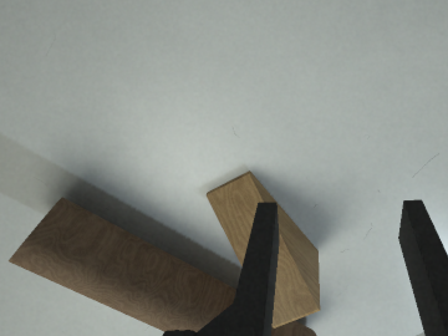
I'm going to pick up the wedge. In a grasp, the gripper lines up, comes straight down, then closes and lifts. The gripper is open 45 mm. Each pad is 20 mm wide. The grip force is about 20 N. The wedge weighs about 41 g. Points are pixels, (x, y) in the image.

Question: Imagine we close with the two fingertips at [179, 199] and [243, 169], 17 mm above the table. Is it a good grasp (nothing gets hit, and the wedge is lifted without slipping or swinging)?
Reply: No.
